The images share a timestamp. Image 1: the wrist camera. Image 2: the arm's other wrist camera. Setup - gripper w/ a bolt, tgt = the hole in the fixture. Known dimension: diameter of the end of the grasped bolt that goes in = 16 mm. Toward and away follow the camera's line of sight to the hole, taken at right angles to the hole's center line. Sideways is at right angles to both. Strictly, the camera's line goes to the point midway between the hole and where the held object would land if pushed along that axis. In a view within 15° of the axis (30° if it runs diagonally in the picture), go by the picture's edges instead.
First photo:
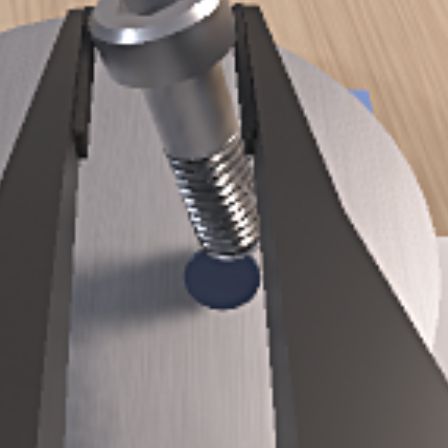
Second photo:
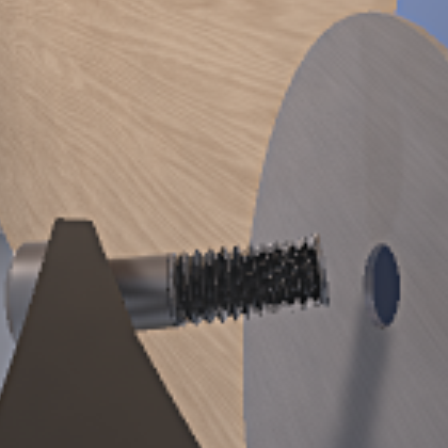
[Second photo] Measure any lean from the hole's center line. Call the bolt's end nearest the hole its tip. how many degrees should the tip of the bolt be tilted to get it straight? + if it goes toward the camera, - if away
-19°
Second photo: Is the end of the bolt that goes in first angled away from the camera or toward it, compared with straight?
toward
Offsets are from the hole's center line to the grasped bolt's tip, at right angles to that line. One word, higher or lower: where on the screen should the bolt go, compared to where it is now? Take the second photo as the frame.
lower
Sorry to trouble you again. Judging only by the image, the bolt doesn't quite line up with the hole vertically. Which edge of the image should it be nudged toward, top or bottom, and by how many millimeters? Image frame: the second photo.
Bottom, 4.4 mm
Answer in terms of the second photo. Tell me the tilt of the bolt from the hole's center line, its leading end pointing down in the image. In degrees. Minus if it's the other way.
-6
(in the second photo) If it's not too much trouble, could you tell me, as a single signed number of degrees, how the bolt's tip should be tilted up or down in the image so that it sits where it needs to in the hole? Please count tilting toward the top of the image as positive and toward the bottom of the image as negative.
-6°
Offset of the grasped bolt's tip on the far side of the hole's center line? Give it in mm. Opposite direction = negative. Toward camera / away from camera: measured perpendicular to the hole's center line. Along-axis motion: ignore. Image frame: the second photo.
2.0
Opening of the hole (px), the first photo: (222, 275)
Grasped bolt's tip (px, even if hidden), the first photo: (235, 234)
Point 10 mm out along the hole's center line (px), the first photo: (224, 252)
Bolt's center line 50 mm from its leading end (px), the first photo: (168, 40)
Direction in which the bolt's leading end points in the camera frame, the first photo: [0.28, 0.81, 0.52]
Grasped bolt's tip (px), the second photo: (324, 269)
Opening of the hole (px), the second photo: (380, 286)
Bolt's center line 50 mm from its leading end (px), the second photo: (69, 298)
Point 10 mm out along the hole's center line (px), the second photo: (332, 290)
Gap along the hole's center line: 10.7 mm
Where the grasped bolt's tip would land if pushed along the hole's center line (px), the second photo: (376, 265)
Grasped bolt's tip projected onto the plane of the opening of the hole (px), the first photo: (233, 259)
